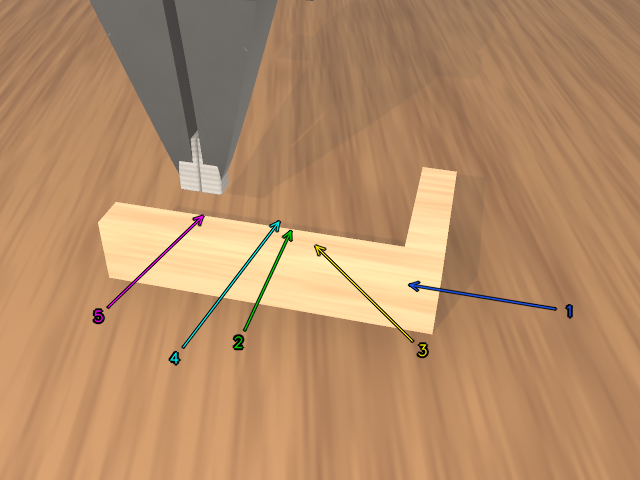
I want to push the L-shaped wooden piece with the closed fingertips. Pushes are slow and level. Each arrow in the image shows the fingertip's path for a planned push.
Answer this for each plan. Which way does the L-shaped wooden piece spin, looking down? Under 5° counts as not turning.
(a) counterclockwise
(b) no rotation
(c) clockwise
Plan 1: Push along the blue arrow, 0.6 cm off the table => b
